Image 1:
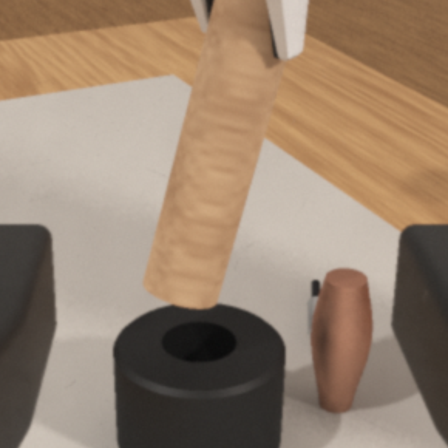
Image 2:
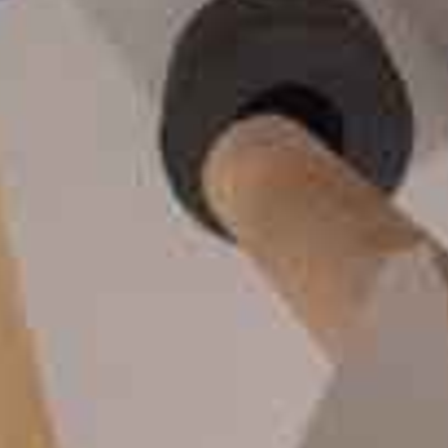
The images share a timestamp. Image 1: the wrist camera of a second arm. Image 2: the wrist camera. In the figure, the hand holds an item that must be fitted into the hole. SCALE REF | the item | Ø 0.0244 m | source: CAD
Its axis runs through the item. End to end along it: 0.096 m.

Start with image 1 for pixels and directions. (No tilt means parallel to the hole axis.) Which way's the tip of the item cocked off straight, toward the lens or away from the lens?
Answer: Toward

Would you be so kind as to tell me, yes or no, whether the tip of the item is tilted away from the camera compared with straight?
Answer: No

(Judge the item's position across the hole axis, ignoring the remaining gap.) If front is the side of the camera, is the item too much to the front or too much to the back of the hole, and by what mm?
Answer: Too much to the front, 2 mm.

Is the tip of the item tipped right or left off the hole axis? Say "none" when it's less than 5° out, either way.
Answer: left

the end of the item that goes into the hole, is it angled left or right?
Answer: left

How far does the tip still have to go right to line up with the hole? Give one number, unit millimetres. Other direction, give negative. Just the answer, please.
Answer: 6
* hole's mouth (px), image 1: (199, 341)
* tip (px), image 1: (180, 291)
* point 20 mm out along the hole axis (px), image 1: (199, 288)
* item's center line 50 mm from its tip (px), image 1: (221, 139)
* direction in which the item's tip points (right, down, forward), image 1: [-0.24, 0.90, 0.36]
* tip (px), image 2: (262, 174)
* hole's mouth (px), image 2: (289, 136)
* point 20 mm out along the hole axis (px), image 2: (294, 172)
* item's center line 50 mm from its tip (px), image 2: (359, 275)
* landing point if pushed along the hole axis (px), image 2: (259, 137)
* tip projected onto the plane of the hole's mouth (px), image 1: (180, 345)
